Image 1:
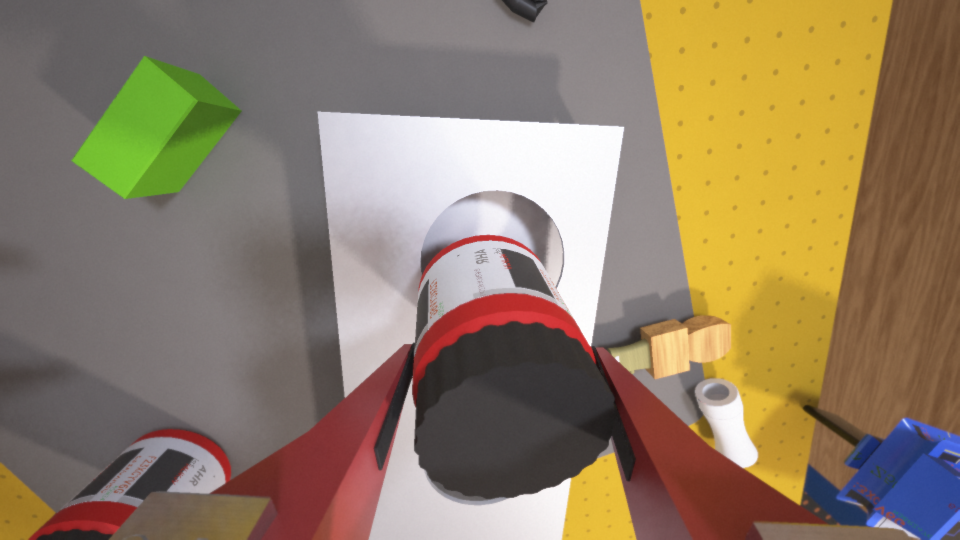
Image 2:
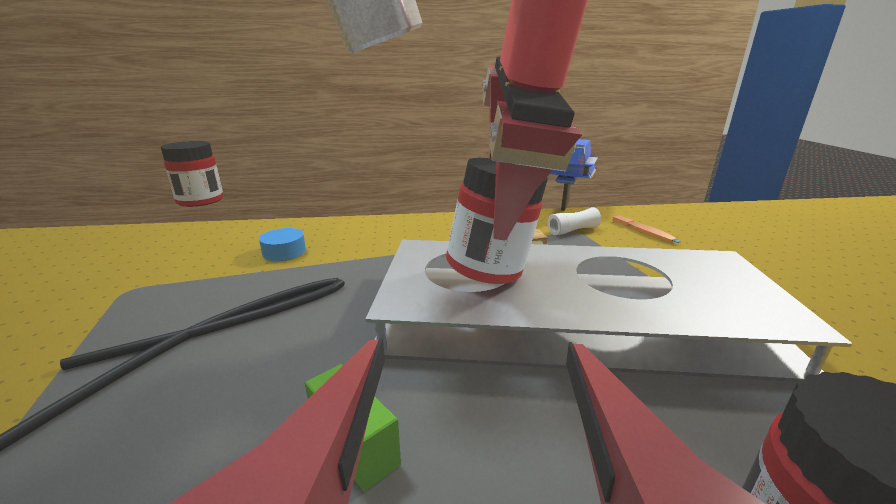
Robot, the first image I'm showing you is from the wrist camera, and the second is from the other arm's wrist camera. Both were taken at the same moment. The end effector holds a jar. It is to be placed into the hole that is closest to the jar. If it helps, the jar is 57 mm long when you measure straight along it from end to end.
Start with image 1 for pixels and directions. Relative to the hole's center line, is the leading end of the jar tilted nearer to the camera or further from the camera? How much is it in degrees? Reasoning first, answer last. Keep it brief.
Leading end at x=483, y=291
50 mm back along its center line: x=511, y=410
If it were straight, that would be at x=506, y=377
The difference has a component of 35.2 px further from the camera
At about 3.81 px/mm, that's 35.2 / 3.81 = 9.2 mm
Its rear end leans asin(9.2 / 50) = 11° that way, so its leading end points nearer to the camera
So: Nearer, 11°
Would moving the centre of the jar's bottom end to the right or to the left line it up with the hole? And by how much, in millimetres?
Right, 6.6 mm
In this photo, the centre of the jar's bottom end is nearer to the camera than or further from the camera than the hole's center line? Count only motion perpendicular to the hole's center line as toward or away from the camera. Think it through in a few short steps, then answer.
Image 1: leading end at x=483, y=291, hole at x=493, y=264
Image 2: leading end at x=483, y=266, hole at x=468, y=269
Let g be the gap along the axis, d the offset away from image 1's camera, and s the offset to the right in image 1
s ≈ -6.6 mm
In image 1 it looks 7.2 mm out along the axis: 0.32 g + 0.94 d + 0.08 s = 7.2
In image 2 it looks 2.1 mm out along the axis: 0.89 g + 0.15 d + 0.44 s = 2.1
Solving: g = 4.5 mm, d = 6.7 mm
So: Further
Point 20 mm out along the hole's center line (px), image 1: x=502, y=283
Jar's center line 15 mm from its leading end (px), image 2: x=489, y=242
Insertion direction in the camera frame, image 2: [0.00, 0.90, 0.43]
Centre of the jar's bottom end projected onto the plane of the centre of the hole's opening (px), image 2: x=483, y=273
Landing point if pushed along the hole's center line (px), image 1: x=481, y=287
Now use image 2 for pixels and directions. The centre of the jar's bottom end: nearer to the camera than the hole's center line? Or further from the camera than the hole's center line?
Nearer
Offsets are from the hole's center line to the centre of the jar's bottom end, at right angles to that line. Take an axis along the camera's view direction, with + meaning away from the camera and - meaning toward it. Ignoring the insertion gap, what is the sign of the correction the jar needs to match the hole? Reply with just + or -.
+
